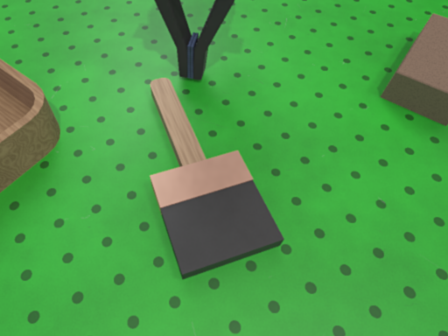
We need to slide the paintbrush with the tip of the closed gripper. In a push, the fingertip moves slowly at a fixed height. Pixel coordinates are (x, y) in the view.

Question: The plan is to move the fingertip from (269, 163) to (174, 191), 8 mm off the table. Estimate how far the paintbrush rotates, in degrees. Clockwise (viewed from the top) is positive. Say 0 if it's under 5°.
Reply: 31
